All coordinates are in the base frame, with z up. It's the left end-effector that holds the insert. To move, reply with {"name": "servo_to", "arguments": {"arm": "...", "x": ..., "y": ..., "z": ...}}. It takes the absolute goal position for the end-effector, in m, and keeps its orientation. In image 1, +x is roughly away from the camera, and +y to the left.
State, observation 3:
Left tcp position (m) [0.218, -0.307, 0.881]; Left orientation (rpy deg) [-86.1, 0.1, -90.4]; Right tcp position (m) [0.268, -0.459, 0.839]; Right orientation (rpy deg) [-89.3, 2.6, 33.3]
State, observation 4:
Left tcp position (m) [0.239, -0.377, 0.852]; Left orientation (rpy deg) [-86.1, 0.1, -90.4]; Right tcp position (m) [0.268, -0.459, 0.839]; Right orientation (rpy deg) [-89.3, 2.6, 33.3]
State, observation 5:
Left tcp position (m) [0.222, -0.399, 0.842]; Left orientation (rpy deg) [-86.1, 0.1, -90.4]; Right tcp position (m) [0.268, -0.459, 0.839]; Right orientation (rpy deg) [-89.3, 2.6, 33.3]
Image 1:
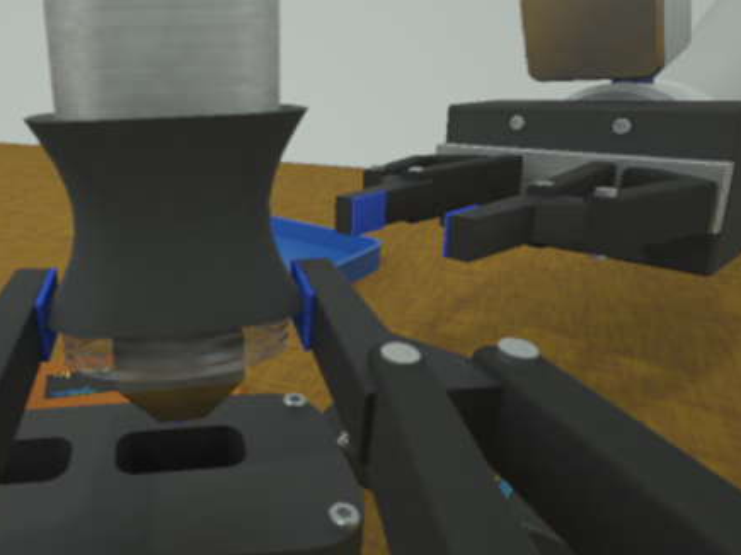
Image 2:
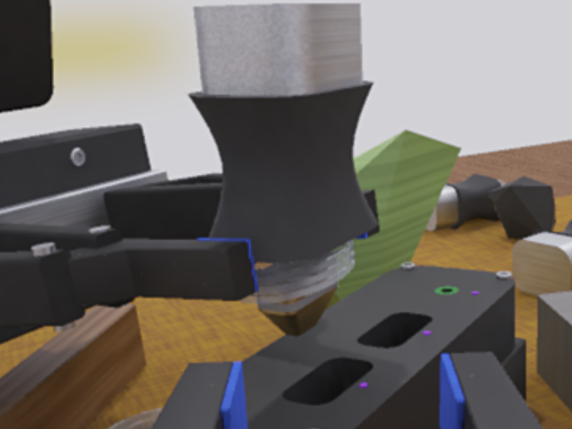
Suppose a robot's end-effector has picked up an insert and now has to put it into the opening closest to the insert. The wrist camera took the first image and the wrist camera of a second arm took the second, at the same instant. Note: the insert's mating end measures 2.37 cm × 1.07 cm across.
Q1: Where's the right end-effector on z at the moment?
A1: 0.839 m
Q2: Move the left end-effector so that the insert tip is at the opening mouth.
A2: {"name": "servo_to", "arguments": {"arm": "left", "x": 0.229, "y": -0.399, "z": 0.829}}
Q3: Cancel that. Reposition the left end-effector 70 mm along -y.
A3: {"name": "servo_to", "arguments": {"arm": "left", "x": 0.222, "y": -0.469, "z": 0.842}}
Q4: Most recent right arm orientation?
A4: [-89.3, 2.6, 33.3]
